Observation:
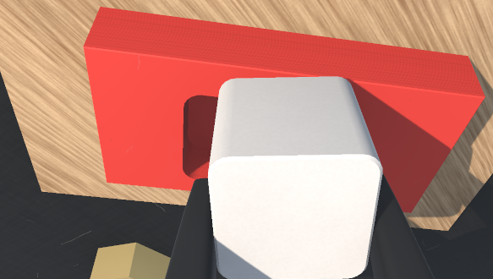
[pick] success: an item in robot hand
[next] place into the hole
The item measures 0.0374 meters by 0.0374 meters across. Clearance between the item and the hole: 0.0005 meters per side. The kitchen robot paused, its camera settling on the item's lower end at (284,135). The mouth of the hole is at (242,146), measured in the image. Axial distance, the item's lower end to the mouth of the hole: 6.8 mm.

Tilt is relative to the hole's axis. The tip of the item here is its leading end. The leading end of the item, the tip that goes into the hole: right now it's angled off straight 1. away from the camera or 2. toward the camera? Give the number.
1

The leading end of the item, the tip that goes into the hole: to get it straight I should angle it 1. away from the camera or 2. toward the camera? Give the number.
2

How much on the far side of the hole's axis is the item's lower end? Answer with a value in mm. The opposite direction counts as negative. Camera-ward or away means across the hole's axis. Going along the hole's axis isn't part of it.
-11.8

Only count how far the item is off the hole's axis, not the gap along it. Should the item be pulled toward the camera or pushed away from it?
pushed

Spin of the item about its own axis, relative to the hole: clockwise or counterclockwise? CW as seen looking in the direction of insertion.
counterclockwise

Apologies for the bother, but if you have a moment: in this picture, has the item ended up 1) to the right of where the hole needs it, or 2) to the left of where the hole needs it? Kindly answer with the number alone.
1

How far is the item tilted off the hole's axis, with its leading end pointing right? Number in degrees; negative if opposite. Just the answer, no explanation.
-1

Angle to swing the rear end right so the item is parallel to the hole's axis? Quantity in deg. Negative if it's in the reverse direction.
-1

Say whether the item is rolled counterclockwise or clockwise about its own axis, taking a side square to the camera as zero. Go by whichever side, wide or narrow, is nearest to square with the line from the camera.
clockwise
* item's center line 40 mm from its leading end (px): (293,223)
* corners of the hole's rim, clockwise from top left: (183,92), (313,108), (289,189), (182,178)
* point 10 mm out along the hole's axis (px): (241,169)
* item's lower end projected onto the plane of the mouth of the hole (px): (284,120)
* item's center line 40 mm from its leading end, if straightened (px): (287,250)
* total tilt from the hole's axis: 14 degrees
